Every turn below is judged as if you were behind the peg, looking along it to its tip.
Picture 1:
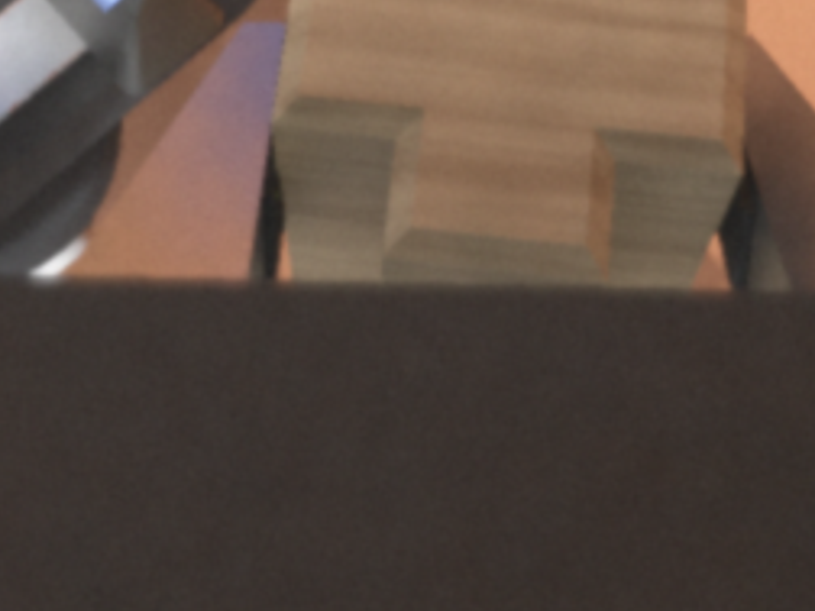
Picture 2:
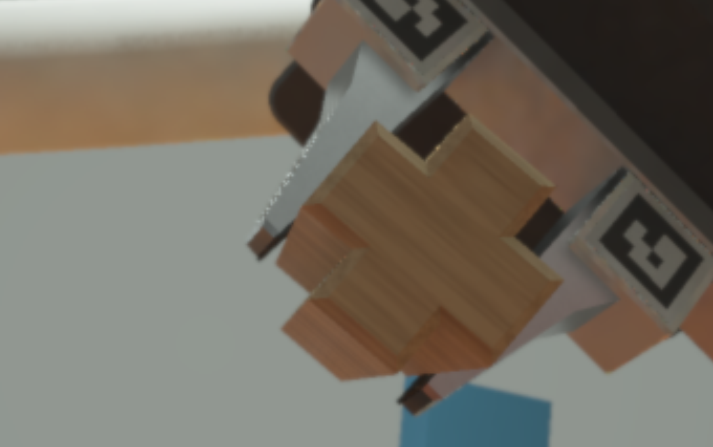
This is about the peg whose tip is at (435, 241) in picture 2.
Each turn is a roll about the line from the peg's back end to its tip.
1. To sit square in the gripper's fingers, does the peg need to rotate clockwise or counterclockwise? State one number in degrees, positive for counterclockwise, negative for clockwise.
5
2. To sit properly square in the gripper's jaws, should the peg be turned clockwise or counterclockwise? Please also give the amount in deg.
counterclockwise, 5°
